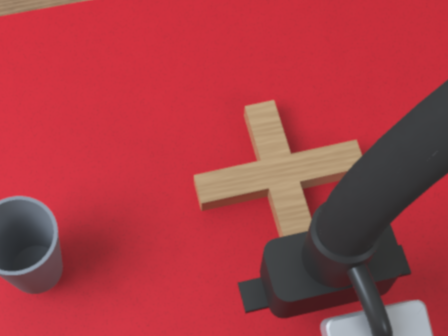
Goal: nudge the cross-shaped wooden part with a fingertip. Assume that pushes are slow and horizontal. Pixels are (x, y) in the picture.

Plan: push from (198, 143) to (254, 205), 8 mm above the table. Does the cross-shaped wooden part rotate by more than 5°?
Yes.
